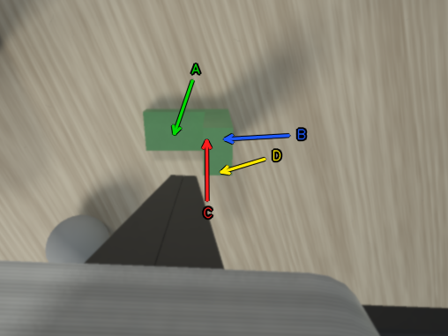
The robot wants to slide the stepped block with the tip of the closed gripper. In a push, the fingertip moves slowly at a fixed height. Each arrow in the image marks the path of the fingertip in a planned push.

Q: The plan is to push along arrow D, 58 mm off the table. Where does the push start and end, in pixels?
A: From (264, 159) to (221, 172)

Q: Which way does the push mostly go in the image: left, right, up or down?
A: left

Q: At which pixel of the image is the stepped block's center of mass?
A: (202, 135)

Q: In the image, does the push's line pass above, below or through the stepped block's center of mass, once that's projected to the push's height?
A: Below it

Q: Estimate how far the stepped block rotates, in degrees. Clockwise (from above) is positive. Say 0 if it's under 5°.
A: 14
